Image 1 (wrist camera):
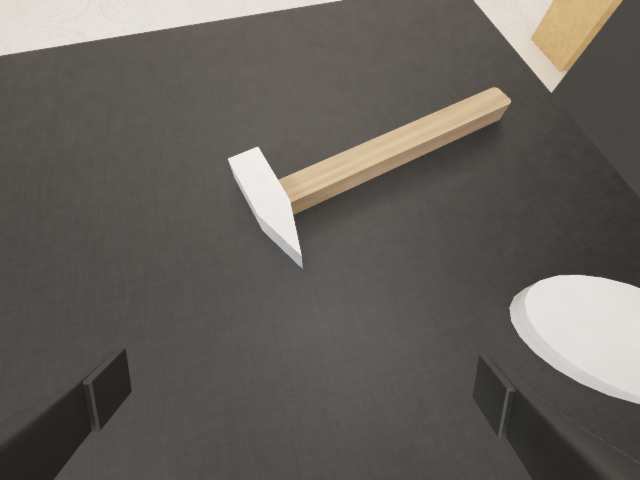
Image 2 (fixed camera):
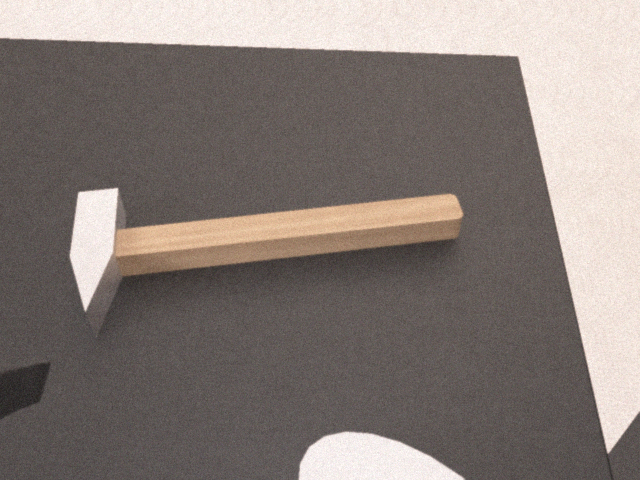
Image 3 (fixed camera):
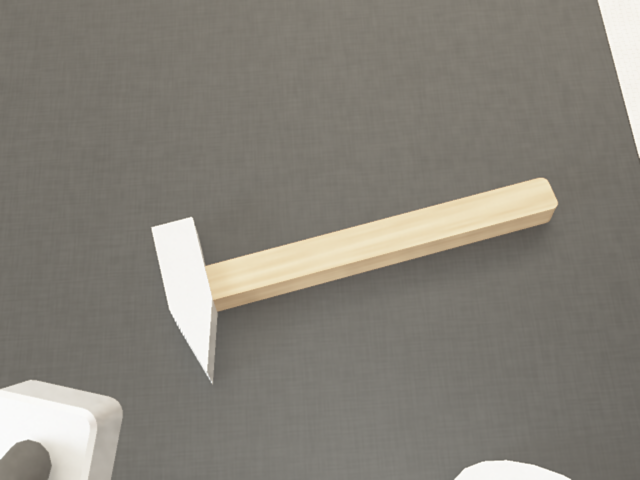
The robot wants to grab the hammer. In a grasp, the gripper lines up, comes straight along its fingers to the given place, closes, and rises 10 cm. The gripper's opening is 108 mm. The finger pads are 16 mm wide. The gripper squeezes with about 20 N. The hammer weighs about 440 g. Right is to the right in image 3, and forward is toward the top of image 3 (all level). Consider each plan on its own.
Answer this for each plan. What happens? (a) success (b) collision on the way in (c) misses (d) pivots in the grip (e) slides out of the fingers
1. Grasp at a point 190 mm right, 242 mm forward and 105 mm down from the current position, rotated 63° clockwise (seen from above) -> b
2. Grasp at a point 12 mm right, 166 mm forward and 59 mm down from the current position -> c
